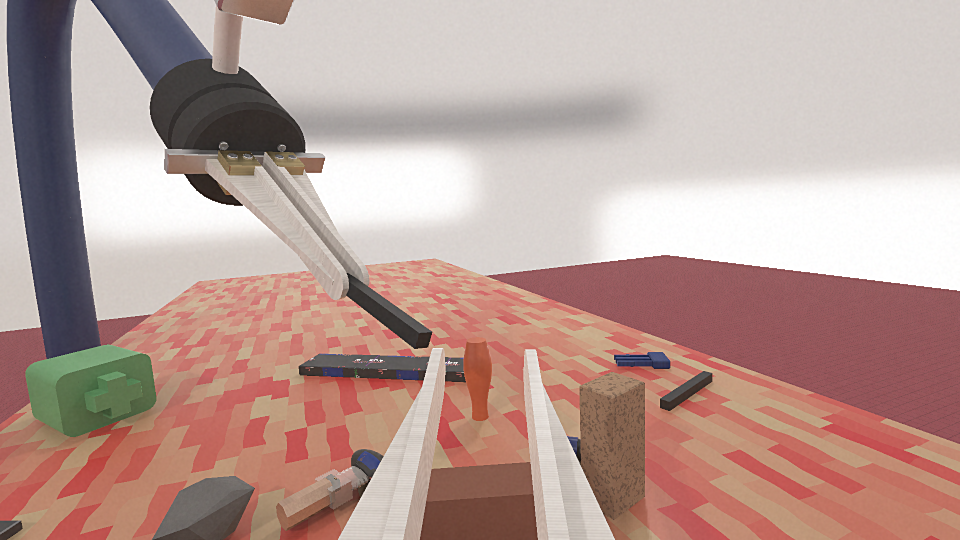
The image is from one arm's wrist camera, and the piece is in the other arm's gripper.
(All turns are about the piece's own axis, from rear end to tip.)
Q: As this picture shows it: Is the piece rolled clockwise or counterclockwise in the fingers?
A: clockwise

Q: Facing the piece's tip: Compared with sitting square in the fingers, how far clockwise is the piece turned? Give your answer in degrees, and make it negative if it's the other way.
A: 10.9
